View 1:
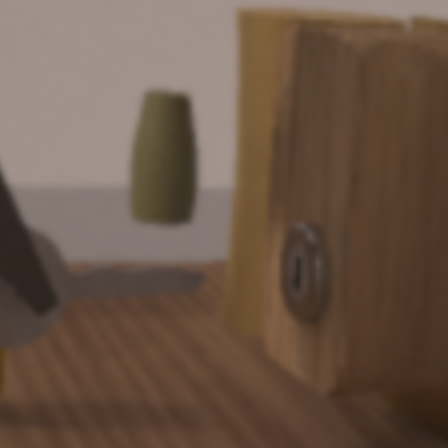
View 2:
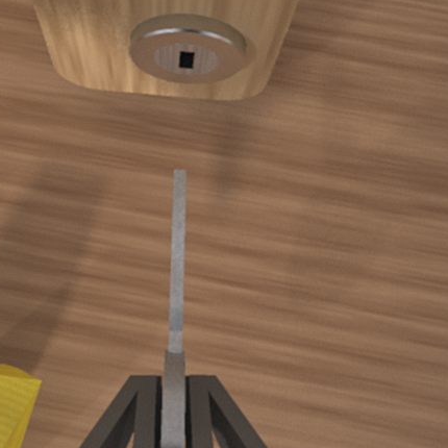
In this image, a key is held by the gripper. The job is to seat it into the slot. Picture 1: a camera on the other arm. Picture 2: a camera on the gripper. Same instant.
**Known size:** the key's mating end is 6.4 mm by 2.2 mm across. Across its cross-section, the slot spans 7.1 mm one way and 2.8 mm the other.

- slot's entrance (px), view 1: [298, 273]
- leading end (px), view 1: [204, 276]
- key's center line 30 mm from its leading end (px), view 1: [69, 282]
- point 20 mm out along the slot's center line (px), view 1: [212, 275]
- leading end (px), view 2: [180, 171]
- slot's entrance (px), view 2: [186, 60]
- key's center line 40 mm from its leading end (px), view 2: [173, 413]
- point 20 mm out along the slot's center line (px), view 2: [177, 159]
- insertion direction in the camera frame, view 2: [0.09, -0.94, 0.33]
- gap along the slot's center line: 22.1 mm
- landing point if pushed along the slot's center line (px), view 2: [189, 60]
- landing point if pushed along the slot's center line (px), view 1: [298, 274]
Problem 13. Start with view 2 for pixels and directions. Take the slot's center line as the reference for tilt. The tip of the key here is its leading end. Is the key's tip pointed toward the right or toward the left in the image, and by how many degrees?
Toward the left, 3°
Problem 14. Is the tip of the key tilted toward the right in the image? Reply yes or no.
no
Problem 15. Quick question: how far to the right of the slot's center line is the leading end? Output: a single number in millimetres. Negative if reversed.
+0.6
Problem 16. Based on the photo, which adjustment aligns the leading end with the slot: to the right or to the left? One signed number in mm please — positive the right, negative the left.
-0.6
